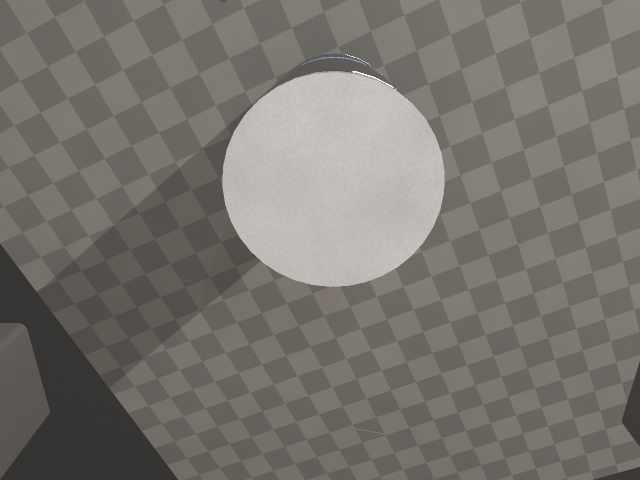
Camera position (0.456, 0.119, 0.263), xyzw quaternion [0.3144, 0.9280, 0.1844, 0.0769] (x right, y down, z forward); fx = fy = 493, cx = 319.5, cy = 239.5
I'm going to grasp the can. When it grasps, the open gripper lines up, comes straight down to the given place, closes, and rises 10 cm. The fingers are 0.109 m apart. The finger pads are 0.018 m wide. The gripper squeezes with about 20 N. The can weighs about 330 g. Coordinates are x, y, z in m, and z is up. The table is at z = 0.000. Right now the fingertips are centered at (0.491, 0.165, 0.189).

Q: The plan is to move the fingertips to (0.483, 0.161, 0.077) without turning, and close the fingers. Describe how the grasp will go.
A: It's held firmly, and lifts cleanly.

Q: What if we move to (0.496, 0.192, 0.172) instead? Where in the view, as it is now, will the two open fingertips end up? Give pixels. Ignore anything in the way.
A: (156, 407) and (622, 415)

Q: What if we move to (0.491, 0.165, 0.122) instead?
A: (158, 233) and (510, 235)

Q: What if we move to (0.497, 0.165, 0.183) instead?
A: (36, 367) and (585, 374)
